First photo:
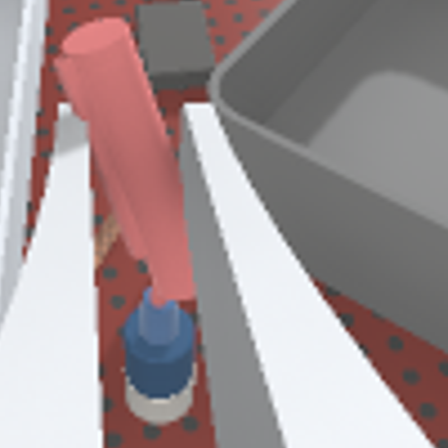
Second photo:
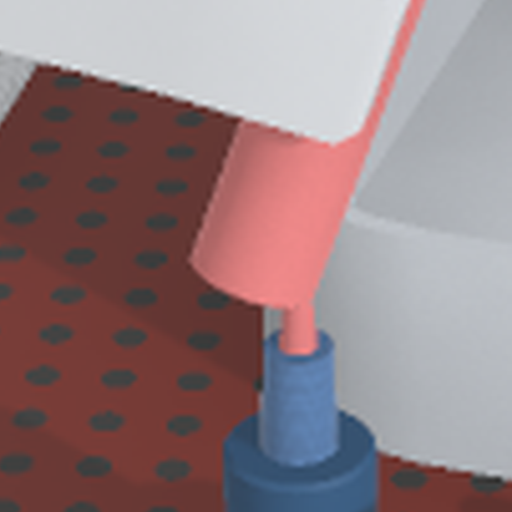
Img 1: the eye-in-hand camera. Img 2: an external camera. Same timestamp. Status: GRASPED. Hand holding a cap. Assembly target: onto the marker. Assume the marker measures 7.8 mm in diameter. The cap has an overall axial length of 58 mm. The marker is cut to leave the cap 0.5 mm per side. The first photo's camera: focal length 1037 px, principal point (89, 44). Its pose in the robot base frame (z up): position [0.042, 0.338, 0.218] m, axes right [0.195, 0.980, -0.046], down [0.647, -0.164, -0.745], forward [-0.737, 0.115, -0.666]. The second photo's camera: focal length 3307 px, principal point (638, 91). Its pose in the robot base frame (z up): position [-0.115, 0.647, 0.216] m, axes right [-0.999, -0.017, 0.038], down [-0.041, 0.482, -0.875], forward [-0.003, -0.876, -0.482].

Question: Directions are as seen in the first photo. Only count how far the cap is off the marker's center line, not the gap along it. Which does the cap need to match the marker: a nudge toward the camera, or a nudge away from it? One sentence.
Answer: It needs a nudge away from the camera.

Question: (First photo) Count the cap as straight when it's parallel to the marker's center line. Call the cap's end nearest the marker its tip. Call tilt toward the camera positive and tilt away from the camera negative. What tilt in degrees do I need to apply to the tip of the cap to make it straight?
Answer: -15°

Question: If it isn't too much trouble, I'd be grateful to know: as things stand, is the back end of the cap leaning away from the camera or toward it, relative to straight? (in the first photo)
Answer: Away

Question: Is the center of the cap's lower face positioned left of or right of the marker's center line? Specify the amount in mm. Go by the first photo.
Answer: 5.6 mm right

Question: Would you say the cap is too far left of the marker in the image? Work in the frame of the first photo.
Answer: No
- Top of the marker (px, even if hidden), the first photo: (158, 276)
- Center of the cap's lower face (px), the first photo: (186, 280)
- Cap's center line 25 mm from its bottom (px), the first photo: (149, 181)
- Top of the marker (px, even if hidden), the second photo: (297, 278)
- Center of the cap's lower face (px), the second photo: (251, 280)
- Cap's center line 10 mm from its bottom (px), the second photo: (284, 189)
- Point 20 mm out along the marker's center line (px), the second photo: (294, 102)
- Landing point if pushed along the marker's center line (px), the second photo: (251, 302)
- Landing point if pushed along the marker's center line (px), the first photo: (186, 287)
